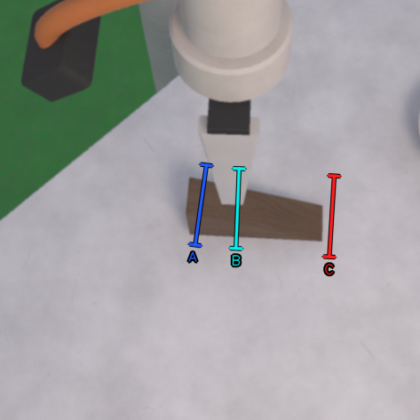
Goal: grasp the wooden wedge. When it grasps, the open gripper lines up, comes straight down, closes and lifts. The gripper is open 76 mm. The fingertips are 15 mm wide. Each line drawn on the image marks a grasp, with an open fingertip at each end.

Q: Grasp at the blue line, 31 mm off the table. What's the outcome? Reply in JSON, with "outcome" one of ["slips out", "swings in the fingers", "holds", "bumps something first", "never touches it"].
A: {"outcome": "holds"}
